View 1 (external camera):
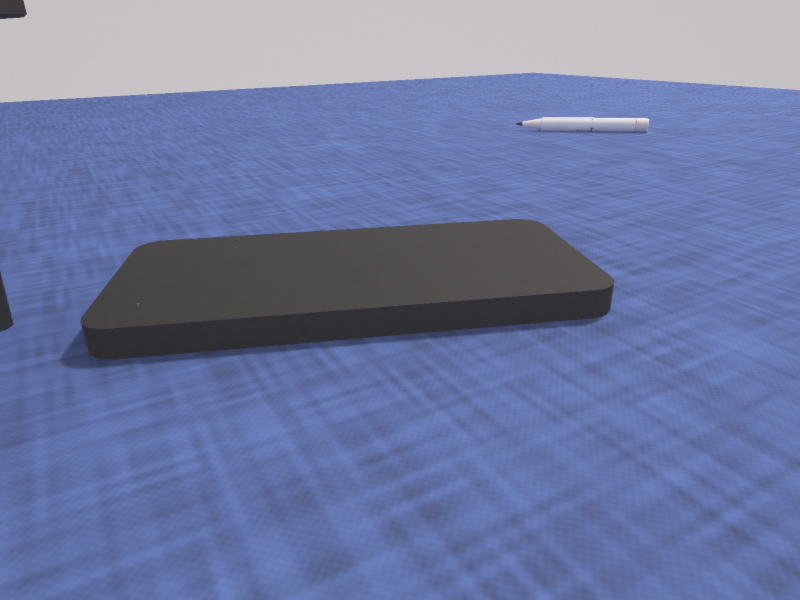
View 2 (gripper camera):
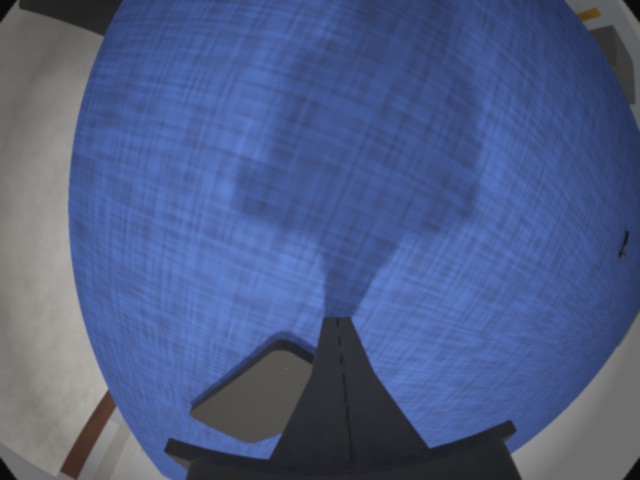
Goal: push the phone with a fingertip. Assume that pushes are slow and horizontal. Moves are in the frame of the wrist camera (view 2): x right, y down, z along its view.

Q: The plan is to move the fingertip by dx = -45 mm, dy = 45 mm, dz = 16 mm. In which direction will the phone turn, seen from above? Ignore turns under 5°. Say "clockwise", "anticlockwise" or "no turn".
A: anticlockwise
